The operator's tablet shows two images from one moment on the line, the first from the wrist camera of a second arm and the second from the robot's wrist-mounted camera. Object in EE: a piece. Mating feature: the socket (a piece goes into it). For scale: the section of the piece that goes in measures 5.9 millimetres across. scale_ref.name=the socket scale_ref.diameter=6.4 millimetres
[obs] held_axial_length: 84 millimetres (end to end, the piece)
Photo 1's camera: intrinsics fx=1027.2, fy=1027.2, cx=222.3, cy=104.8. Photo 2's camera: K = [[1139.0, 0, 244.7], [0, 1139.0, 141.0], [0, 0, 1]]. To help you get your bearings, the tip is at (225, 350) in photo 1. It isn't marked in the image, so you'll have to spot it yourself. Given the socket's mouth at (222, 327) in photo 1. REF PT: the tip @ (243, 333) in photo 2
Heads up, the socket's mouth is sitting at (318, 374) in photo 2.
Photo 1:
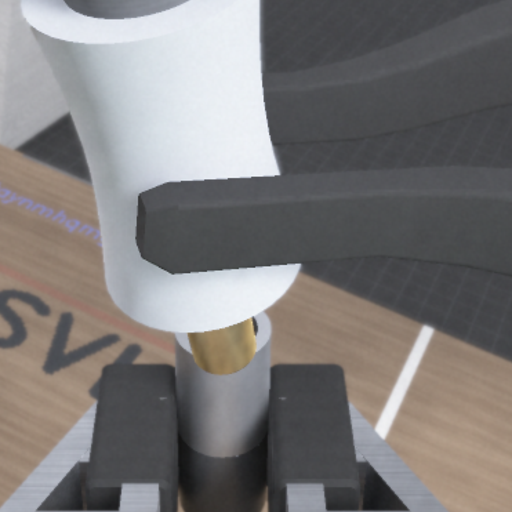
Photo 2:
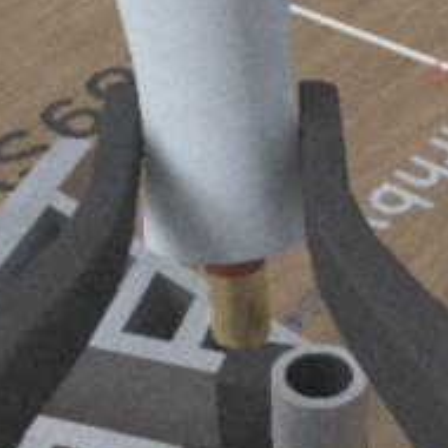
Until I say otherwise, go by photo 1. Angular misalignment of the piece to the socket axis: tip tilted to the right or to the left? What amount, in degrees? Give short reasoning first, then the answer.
Tip at (225, 350)
30 mm back along its center line: (163, 80)
If it were straight, that would be at (225, 54)
The difference has a component of 61.0 px to the left
At about 13.15 px/mm, that's 61.0 / 13.15 = 4.6 mm
Its back end leans asin(4.6 / 30) = 9° that way, so its tip points to the right
Final answer: right, 9 degrees
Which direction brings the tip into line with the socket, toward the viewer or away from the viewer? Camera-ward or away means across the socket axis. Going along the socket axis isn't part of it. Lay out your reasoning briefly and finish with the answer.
Photo 1: tip at (225, 350), socket at (222, 327)
Photo 2: tip at (243, 333), socket at (318, 374)
Let g be the gap along the axis, d the offset away from photo 1's camera, and s the offset to the right in photo 1
s ≈ 0.2 mm
In photo 1 it looks -2.1 mm out along the axis: 0.76 g + 0.65 d = -2.1
In photo 2 it looks -7.6 mm across the axis (right is positive): 0.97 d - 0.23 s = -7.6
Solving: g = 3.9 mm, d = -7.8 mm
Final answer: away
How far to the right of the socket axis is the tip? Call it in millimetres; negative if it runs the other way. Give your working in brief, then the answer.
Tip at (225, 350), socket at (222, 327)
Gap along the axis ≈ 3.9 mm
Pushed straight in, it lands at (224, 382)
Its miss has a component of 2.2 px to the right
Scale that way ≈ 10.37 px/mm
Offset = 2.2 / 10.37 = 0.2 mm
Final answer: 0.2
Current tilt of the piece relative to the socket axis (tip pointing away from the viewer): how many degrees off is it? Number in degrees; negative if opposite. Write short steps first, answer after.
If it were straight, the piece would be seen about 48° from end-on
It's seen about 42° from end-on
Its back end leans 48 - 42 = 6° toward the viewer, so its tip points away from the viewer
Final answer: 6
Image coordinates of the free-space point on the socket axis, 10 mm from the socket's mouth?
(222, 246)
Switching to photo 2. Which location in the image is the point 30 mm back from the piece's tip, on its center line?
(210, 45)
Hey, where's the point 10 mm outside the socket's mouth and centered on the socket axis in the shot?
(318, 295)
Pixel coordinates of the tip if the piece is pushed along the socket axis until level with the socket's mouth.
(244, 364)
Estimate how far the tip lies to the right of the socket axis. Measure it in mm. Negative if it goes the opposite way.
-7.5
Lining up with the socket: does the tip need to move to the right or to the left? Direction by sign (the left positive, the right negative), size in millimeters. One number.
-7.5
